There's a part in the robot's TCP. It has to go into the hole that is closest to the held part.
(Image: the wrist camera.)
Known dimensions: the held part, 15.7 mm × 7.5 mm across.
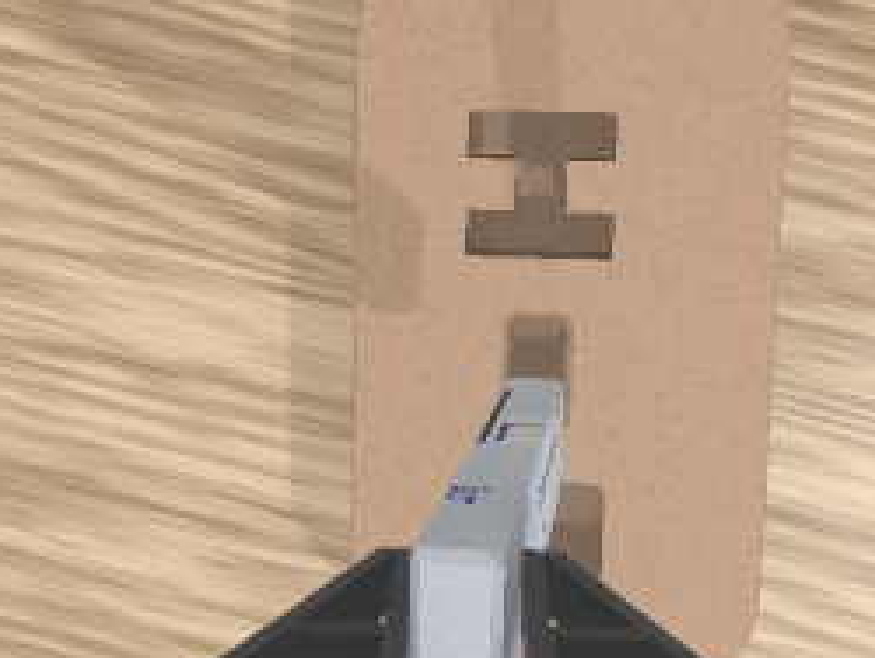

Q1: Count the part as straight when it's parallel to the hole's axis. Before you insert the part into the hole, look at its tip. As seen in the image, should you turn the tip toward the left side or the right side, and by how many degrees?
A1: The left side, 3 degrees
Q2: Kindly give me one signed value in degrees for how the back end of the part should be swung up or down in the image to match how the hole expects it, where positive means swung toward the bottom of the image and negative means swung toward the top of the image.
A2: +5°
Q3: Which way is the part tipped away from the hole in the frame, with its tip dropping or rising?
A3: dropping
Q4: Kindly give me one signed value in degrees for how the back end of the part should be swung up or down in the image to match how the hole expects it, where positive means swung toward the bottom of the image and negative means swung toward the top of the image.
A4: +5°
